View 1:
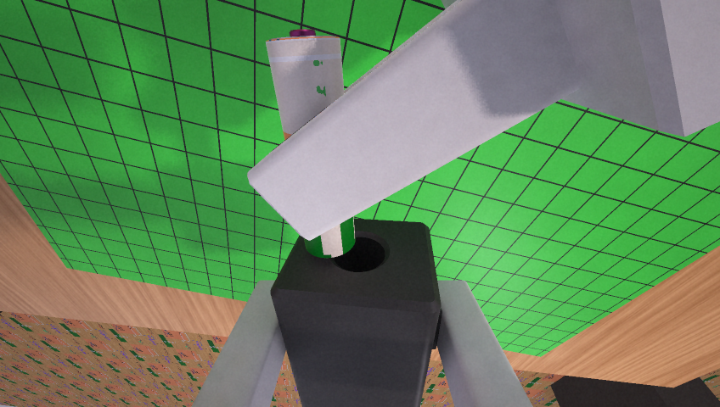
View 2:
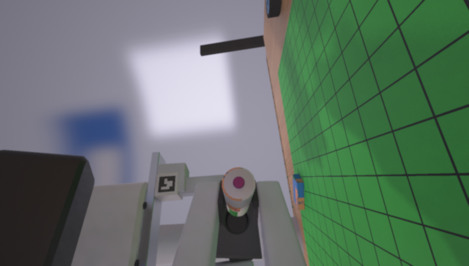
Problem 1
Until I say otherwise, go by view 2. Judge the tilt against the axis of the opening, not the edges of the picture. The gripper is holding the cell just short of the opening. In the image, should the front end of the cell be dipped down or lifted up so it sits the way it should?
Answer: up
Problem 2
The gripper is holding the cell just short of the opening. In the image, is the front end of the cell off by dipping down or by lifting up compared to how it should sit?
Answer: down
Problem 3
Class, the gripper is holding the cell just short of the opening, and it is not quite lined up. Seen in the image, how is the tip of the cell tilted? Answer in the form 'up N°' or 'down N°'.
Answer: down 2.0°
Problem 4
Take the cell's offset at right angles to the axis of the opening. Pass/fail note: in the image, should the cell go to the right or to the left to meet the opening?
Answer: To the left
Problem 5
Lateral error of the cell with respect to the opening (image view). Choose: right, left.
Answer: Right
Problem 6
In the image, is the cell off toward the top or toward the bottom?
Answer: Top
